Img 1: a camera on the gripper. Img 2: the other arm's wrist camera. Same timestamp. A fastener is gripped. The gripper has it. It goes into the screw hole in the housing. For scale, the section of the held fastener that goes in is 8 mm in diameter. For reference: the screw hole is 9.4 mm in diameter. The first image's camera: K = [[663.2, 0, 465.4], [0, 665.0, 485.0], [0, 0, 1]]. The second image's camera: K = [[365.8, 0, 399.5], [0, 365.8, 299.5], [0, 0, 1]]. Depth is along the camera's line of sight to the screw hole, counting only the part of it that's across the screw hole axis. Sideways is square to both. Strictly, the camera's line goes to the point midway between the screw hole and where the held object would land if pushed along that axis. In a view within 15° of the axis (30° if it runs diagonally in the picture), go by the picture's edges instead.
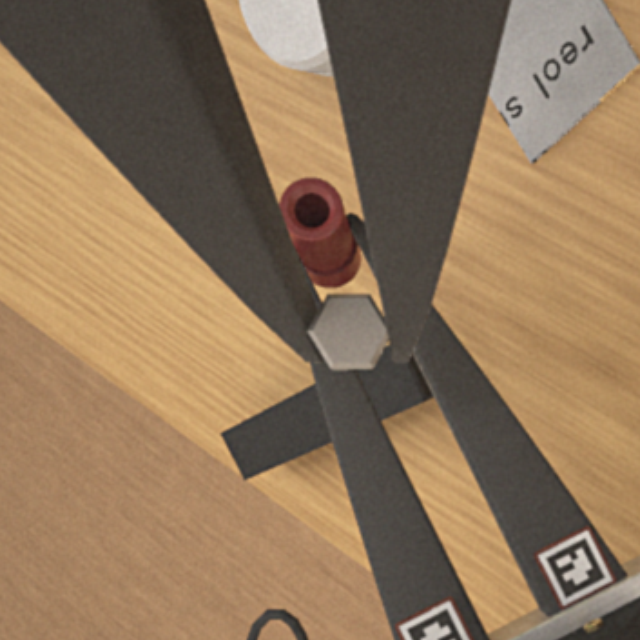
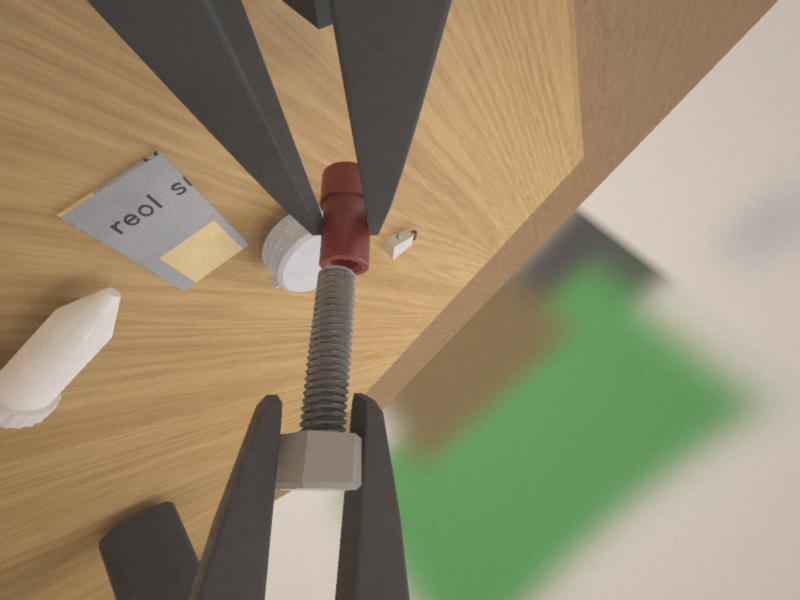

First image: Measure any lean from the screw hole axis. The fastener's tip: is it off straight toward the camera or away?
Away, by 9.7°.
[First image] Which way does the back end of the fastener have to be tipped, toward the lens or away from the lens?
Away from the lens
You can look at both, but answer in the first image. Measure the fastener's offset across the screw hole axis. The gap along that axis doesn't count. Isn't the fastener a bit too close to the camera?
Yes
